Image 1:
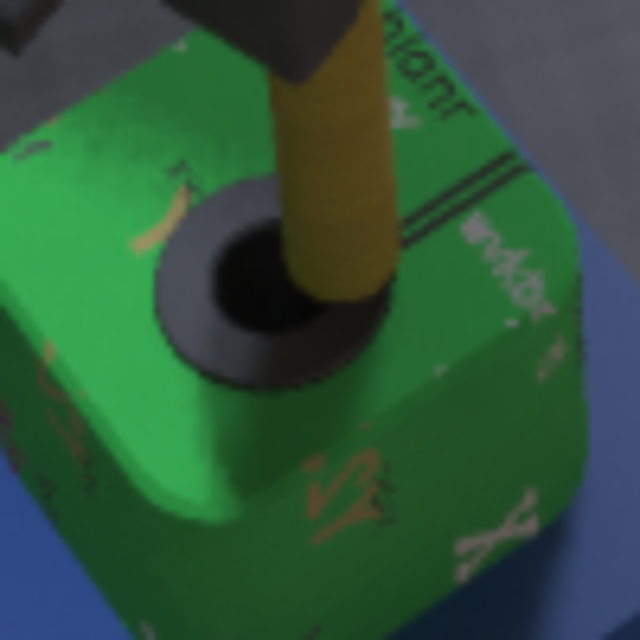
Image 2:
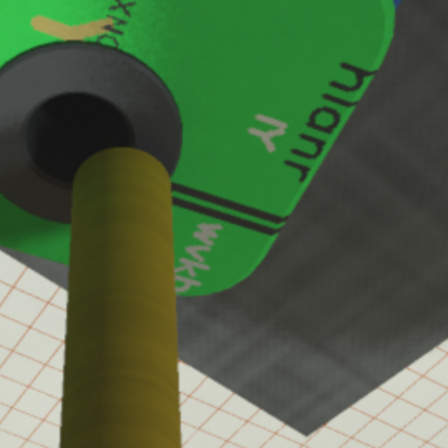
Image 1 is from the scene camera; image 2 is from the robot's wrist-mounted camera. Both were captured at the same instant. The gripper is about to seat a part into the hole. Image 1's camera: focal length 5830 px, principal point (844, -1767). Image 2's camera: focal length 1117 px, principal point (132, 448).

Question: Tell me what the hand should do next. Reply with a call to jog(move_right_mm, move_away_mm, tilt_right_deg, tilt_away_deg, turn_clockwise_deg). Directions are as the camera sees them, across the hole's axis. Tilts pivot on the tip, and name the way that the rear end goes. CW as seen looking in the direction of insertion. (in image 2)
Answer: jog(-5.3, -4.8, 0, 0, 0)
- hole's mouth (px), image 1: (273, 277)
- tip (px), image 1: (343, 250)
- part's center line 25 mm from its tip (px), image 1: (329, 103)
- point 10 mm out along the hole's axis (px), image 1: (267, 219)
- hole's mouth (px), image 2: (77, 142)
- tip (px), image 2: (122, 189)
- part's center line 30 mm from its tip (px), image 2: (121, 371)
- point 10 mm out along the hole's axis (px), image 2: (74, 195)
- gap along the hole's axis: 2.0 mm
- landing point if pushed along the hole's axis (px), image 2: (122, 179)
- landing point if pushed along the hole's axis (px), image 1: (344, 261)
